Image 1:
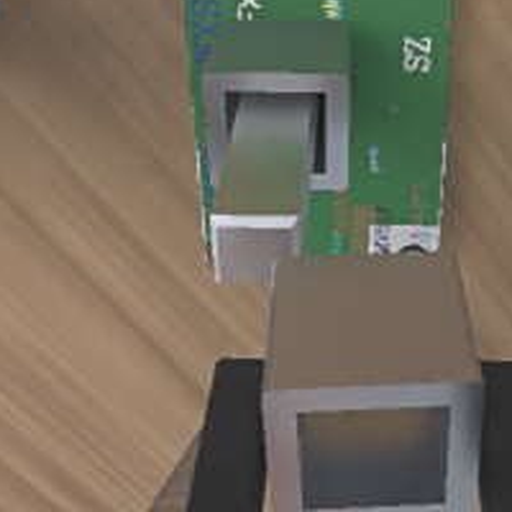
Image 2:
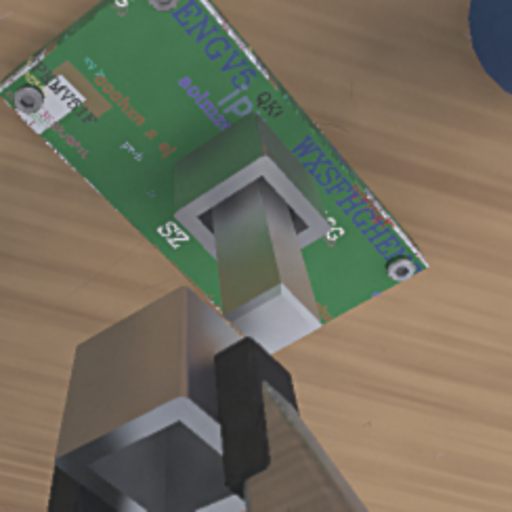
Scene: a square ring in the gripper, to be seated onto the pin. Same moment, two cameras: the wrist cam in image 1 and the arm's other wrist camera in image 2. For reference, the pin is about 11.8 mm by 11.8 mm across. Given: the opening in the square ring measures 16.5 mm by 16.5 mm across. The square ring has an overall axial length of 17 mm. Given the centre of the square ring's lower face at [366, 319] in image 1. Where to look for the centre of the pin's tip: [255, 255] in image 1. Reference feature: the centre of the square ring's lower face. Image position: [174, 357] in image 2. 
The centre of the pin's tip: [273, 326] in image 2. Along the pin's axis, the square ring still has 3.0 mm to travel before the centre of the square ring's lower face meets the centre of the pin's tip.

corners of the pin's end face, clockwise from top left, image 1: [215, 226], [290, 227], [292, 284], [220, 282]
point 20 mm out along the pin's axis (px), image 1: [227, 411]
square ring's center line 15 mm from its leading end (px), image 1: [372, 440]
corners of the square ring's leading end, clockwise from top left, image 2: [73, 345], [184, 282], [277, 368], [166, 422]
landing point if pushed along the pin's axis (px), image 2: [174, 340]
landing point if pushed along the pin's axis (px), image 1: [366, 299]

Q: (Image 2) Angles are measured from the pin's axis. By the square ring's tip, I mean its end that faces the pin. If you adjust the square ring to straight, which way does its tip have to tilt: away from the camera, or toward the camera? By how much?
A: Away from the camera, 2 degrees

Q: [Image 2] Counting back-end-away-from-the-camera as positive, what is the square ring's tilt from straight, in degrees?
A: 2 degrees

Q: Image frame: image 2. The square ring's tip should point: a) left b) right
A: a

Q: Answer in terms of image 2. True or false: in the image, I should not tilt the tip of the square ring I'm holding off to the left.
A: False

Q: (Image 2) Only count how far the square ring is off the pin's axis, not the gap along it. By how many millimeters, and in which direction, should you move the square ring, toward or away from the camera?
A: 1.8 mm toward the camera

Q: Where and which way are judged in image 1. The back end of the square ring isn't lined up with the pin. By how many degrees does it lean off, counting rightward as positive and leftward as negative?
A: +3°

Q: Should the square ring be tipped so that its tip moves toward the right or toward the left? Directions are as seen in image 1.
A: Its tip should move toward the right.
